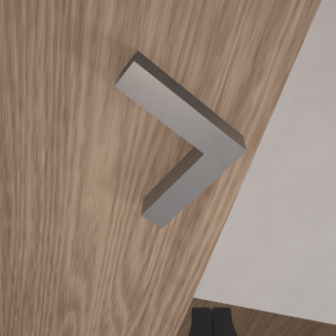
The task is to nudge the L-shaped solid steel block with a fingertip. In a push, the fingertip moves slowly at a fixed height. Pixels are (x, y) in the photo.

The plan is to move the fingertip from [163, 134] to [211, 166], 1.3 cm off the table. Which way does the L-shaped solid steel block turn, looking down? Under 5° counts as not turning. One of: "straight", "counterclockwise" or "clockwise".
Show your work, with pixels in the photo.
In the photo, it goes mostly right.
The center of mass is at [182, 146].
The push's line passes through the center of mass.
Pushing right, through the center of mass, slides it with almost no turn.
Answer: straight
